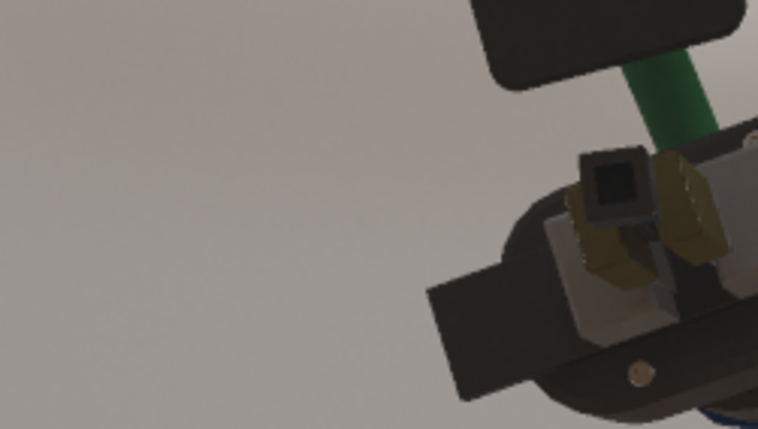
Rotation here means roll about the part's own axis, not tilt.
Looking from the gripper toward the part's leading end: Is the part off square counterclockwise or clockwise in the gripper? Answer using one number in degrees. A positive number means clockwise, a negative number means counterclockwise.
-12
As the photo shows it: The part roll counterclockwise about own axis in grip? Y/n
no
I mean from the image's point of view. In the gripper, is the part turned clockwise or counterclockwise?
clockwise
